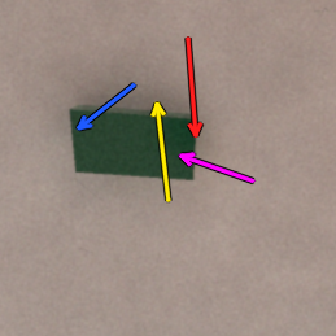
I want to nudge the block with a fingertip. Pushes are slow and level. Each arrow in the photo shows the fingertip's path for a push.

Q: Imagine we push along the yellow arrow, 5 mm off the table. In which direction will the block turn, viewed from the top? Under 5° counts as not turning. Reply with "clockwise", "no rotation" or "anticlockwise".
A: anticlockwise
